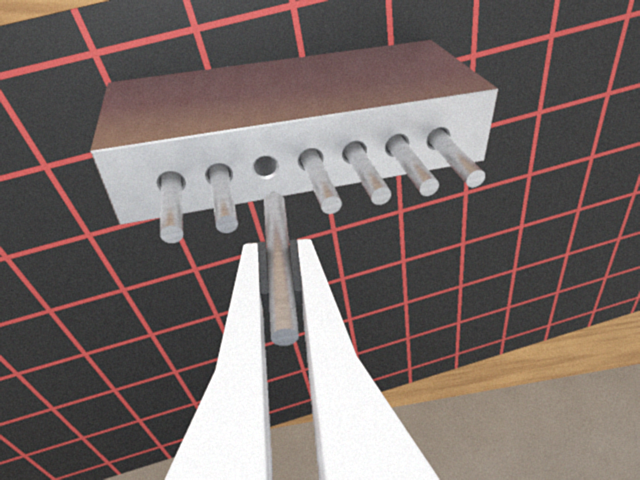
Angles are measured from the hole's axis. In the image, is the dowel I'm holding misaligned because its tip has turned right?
Yes
